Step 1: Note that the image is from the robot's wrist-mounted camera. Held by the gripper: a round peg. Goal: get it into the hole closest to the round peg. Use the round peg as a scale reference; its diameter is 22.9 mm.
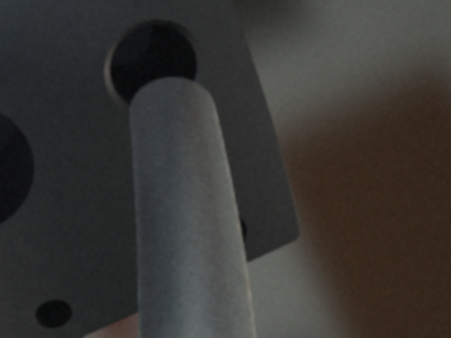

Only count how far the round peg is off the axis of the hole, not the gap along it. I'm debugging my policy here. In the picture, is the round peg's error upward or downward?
Downward

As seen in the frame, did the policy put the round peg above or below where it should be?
Below

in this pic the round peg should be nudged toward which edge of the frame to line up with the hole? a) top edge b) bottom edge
a

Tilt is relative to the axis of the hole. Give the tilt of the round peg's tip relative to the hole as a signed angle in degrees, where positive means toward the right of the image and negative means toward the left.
+10°

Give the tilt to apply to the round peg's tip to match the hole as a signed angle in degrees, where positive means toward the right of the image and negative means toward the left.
-10°

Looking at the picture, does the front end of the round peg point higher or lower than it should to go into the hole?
higher

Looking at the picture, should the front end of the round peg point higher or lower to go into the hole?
lower

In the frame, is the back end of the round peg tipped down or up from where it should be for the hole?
down
